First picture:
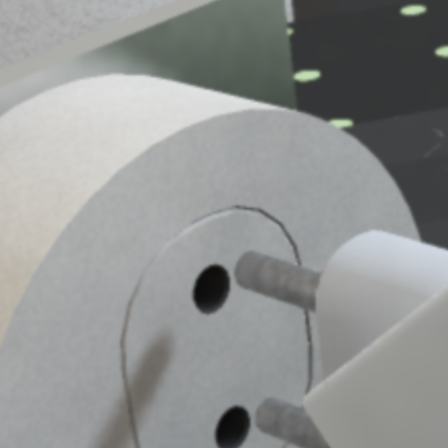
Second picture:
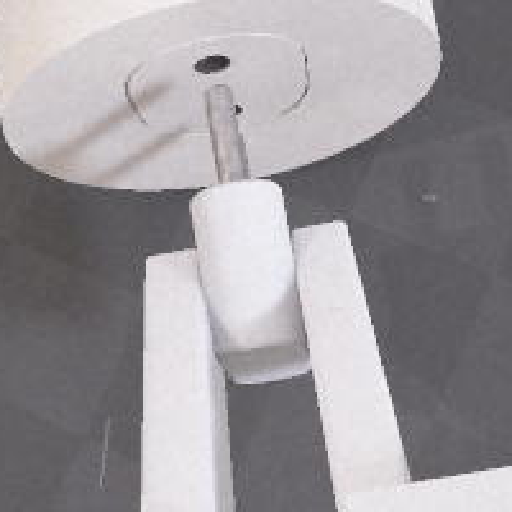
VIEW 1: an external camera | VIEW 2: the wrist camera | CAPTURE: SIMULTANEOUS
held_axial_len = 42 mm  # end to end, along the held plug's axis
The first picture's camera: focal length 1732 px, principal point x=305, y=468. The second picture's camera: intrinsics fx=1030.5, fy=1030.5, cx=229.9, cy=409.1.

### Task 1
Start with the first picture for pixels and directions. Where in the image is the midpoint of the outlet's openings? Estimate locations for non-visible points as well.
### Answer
x=222, y=360
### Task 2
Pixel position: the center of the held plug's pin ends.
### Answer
x=255, y=342
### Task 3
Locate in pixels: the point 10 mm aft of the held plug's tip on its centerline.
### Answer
x=318, y=365
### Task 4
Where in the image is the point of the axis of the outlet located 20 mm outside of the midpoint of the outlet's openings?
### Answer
x=345, y=408
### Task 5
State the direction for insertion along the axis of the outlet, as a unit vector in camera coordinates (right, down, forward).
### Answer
[-0.72, -0.30, 0.63]
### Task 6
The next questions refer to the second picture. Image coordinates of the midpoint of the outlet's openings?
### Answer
x=219, y=89
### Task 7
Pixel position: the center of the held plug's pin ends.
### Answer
x=224, y=114
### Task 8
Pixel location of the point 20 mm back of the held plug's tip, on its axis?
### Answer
x=244, y=233
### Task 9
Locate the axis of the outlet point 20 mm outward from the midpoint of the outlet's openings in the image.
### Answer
x=239, y=205
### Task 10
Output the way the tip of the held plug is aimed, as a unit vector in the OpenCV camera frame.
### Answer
[-0.16, -0.98, 0.12]
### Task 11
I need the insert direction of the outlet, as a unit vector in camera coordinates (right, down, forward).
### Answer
[-0.16, -0.98, 0.12]
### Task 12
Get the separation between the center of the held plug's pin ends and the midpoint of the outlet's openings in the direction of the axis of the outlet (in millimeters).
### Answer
6
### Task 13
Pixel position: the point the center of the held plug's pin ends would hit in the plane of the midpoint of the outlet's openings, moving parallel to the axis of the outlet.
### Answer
x=218, y=79
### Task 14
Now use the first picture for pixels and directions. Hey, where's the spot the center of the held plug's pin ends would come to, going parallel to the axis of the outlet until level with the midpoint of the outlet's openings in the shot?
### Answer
x=219, y=329
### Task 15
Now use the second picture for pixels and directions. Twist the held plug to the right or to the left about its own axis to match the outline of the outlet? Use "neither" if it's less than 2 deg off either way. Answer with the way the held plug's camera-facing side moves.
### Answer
neither
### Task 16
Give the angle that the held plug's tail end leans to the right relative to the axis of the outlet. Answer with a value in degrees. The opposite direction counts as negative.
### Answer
0.1
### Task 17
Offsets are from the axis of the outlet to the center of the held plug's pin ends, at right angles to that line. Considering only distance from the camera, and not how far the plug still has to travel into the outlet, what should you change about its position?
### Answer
Move it farther from the camera
